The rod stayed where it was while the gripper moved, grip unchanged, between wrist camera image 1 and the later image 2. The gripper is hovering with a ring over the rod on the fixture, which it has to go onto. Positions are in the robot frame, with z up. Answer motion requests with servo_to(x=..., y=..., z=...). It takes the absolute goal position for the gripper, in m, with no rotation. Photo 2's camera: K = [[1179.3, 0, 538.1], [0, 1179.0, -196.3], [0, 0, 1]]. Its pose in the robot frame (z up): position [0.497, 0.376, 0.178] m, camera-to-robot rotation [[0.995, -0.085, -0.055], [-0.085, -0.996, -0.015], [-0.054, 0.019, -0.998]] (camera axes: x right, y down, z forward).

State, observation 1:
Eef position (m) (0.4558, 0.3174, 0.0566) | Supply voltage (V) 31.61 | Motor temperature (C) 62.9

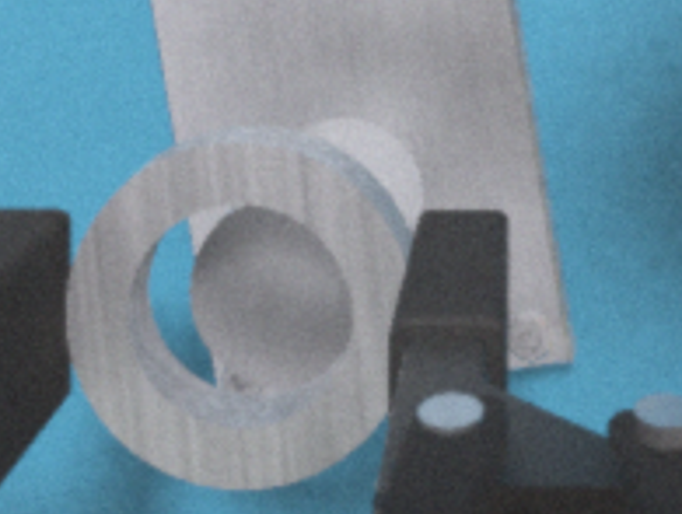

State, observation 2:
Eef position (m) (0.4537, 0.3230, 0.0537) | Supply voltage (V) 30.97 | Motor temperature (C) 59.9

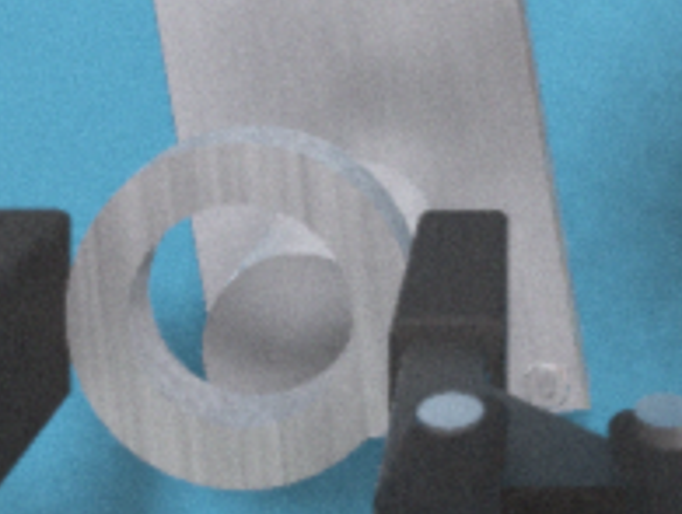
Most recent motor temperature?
59.9 C

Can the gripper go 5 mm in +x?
servo_to(x=0.4587, y=0.3230, z=0.0537)
